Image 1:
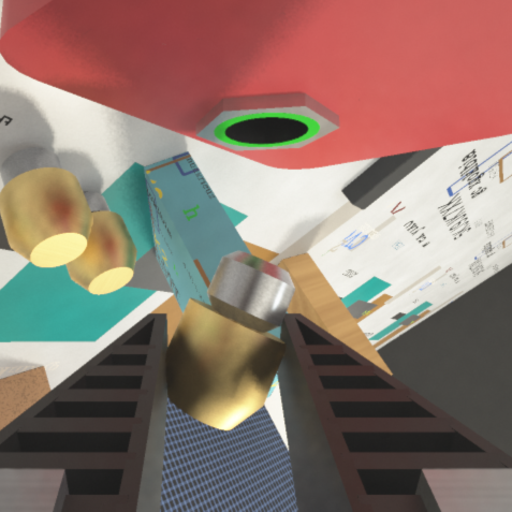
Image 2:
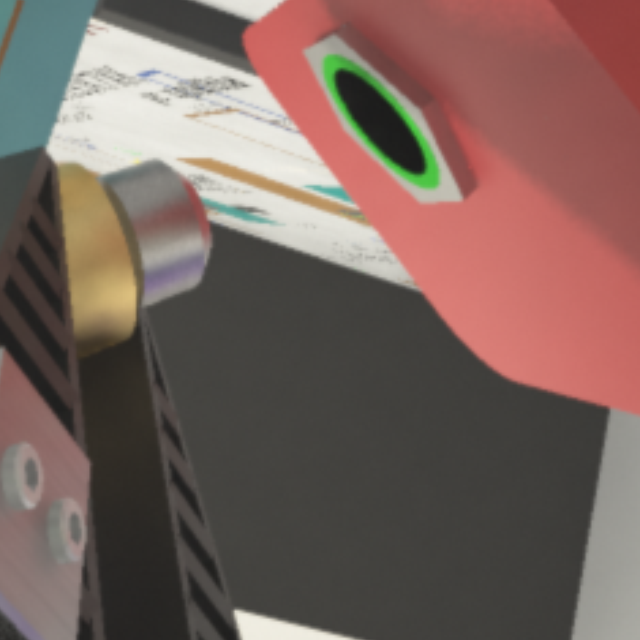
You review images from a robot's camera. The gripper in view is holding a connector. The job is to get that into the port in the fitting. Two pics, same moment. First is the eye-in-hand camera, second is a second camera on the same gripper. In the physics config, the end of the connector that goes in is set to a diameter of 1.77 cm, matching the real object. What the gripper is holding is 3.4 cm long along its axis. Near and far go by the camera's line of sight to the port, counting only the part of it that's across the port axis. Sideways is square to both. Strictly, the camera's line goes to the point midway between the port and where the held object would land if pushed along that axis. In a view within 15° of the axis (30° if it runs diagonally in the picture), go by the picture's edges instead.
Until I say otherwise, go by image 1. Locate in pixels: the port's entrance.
x=266, y=131
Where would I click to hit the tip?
x=262, y=262
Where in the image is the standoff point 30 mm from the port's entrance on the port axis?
x=270, y=270
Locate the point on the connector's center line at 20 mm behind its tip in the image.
x=227, y=346
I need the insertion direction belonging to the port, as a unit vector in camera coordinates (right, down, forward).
[0.00, -0.98, 0.20]
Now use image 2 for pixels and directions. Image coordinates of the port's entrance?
x=379, y=121
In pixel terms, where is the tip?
x=187, y=216
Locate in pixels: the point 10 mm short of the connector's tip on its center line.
x=121, y=240
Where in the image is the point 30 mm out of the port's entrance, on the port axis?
x=211, y=265
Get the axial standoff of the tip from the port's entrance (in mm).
28
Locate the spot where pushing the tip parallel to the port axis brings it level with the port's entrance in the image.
x=337, y=92
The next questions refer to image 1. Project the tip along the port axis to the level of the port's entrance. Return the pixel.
x=259, y=144
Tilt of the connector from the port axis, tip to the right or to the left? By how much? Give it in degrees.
24 deg right
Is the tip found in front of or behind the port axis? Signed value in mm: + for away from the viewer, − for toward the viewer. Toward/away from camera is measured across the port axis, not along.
9
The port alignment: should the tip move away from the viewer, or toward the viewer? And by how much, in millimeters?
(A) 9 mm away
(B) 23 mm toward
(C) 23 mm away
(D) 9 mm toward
D
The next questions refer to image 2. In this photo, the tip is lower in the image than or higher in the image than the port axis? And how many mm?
7 mm higher
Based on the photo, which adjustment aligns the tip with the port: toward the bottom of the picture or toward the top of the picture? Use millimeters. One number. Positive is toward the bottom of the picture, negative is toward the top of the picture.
7
